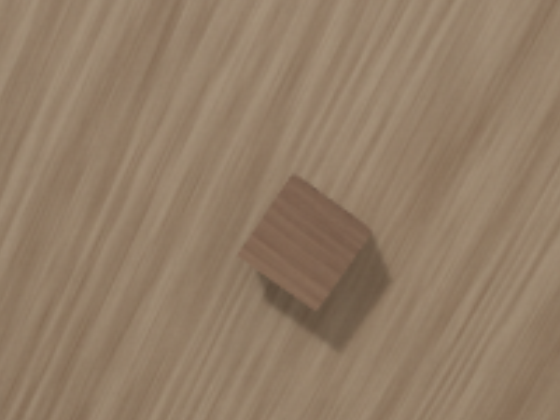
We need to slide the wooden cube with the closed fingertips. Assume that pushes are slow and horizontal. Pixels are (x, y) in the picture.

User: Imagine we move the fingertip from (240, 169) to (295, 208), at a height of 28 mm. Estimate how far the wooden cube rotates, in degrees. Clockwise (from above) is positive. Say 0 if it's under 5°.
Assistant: 23
